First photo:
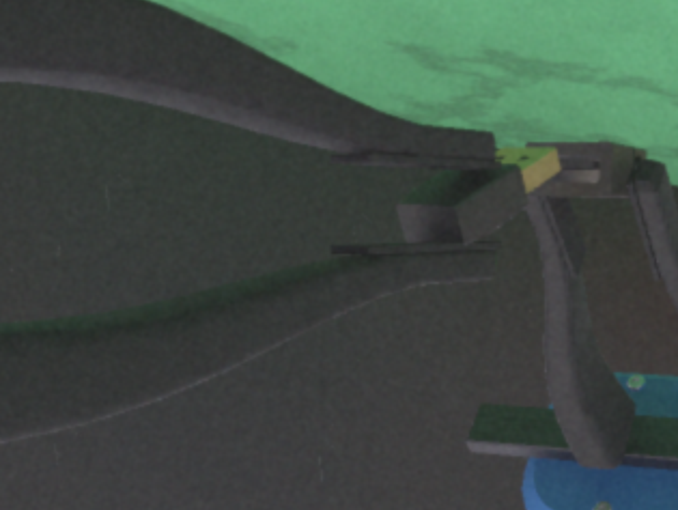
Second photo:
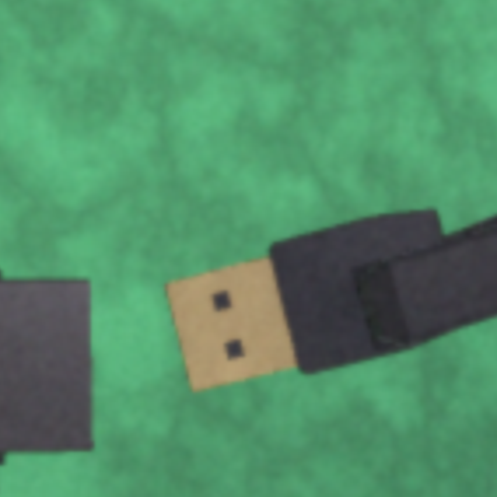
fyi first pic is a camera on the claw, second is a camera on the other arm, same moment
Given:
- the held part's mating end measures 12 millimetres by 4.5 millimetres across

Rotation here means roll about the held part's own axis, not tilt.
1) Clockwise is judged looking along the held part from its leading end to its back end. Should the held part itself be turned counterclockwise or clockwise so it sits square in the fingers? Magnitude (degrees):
3° clockwise

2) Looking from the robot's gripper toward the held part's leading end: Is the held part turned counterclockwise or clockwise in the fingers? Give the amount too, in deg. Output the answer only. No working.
3° clockwise
